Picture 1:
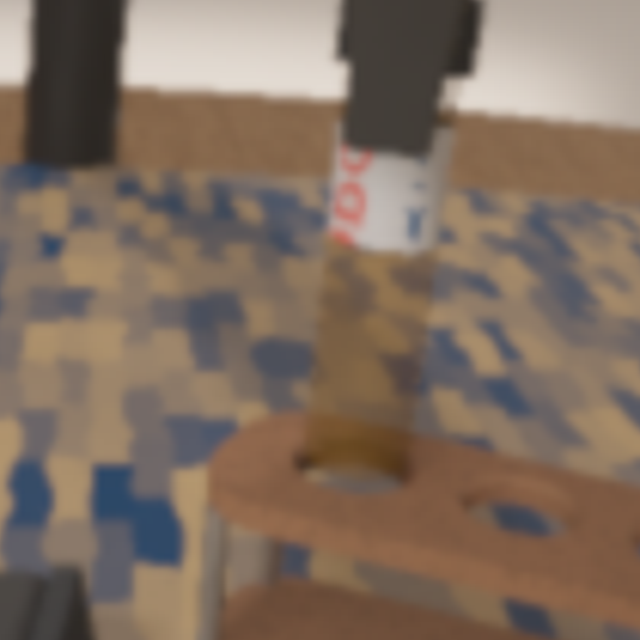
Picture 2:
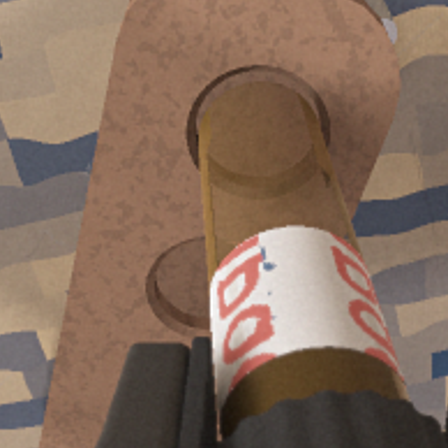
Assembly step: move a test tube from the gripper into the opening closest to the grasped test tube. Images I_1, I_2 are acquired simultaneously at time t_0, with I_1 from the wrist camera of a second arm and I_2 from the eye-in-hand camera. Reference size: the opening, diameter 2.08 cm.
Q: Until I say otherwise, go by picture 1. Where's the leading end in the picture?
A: (355, 461)

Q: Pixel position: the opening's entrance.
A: (354, 464)

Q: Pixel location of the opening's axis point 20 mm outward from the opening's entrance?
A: (367, 367)

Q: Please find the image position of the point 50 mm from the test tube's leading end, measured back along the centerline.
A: (387, 203)

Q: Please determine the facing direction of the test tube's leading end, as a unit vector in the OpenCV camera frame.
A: [-0.12, 0.89, 0.44]

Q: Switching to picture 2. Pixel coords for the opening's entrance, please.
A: (258, 135)

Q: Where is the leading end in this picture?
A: (258, 137)

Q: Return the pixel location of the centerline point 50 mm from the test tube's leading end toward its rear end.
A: (296, 327)

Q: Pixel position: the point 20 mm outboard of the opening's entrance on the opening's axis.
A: (263, 197)

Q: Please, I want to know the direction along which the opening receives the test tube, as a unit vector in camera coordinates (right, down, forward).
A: [-0.06, -0.63, 0.78]

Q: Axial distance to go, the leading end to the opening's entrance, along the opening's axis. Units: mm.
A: 0.6 mm

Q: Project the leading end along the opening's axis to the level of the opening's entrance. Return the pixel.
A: (258, 135)

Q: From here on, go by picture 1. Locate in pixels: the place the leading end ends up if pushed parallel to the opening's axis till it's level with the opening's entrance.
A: (355, 464)

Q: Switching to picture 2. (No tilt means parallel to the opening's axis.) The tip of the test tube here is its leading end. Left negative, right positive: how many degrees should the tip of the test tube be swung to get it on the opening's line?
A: 3°

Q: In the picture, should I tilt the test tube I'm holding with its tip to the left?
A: No

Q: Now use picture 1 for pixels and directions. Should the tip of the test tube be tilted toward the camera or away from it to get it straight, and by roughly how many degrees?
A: Away from the camera, 3°

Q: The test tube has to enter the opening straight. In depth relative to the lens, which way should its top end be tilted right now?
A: Toward the lens
